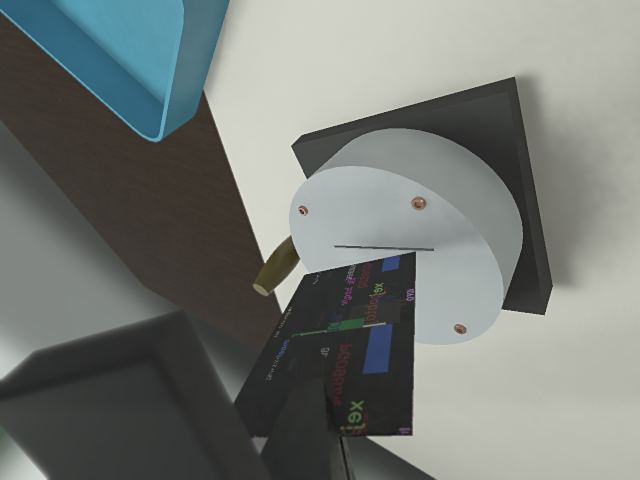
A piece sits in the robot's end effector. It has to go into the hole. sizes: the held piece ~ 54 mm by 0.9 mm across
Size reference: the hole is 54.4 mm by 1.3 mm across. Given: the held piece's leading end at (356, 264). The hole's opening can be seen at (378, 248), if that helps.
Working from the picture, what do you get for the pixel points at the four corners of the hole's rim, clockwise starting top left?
(335, 245), (431, 249), (432, 251), (336, 247)

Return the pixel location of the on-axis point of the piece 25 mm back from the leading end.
(347, 295)

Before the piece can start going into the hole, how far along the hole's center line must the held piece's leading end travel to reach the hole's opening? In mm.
12.2 mm

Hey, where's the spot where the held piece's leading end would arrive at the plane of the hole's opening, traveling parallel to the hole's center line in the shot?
(369, 247)

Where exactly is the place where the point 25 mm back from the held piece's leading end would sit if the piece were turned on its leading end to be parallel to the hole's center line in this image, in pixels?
(327, 303)

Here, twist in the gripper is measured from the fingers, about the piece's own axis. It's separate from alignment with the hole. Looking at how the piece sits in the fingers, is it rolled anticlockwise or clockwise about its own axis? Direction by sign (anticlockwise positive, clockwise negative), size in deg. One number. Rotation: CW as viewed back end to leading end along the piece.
3

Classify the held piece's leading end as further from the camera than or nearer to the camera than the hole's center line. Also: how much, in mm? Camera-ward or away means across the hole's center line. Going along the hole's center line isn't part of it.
Further, 3.7 mm

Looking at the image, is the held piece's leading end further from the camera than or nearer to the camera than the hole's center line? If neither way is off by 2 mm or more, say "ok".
Further

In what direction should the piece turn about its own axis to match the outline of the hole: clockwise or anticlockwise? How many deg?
Clockwise, 1°

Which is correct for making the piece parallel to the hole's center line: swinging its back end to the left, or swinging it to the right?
Left

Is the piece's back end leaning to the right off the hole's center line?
Yes

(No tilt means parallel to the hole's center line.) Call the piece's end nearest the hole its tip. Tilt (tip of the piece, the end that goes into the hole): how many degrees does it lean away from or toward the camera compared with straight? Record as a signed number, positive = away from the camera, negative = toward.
24°

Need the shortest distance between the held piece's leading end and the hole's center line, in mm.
5.2 mm
